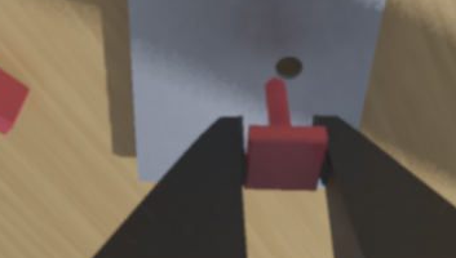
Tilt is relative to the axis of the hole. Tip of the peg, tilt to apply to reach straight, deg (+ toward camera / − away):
-5°
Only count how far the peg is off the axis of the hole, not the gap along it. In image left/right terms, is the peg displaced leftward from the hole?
Yes
